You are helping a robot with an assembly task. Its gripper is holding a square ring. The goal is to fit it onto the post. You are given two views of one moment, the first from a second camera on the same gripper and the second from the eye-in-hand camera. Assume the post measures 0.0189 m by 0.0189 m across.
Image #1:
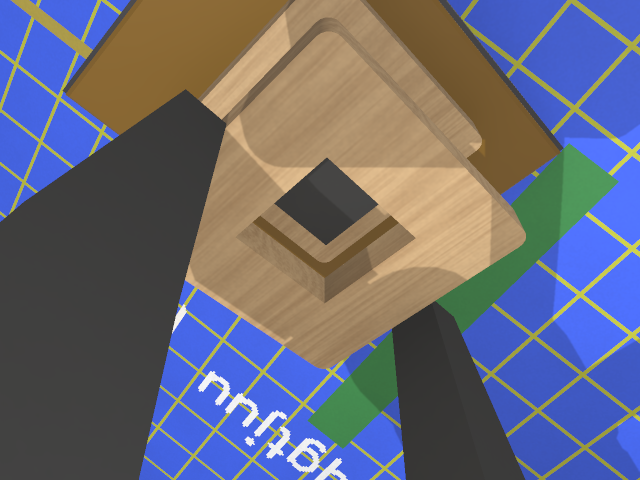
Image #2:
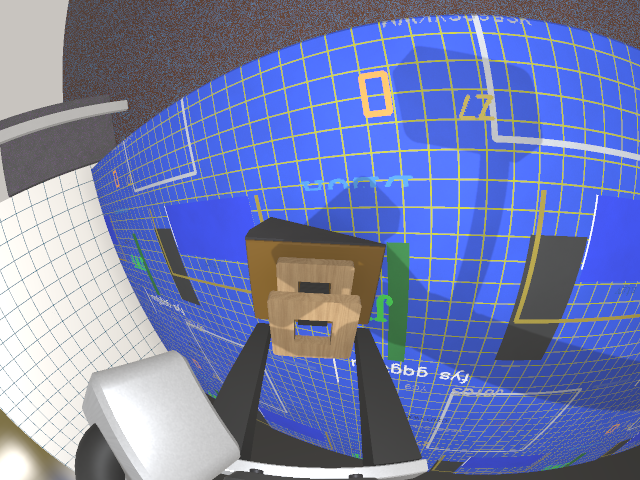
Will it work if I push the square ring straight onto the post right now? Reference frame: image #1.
Yes. It's lined up and straight, so guide it straight on.
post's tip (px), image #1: [326, 189]
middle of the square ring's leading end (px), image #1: [325, 213]
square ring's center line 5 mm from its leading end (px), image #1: [325, 230]
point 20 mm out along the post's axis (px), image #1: [328, 255]
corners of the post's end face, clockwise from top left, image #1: [256, 189], [327, 124], [397, 190], [326, 245]
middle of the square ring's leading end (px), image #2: [313, 324]
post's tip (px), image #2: [312, 315]
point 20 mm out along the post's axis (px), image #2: [311, 340]
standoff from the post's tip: 0.66 cm
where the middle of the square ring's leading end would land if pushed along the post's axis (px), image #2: [313, 316]
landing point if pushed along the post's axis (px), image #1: [325, 194]
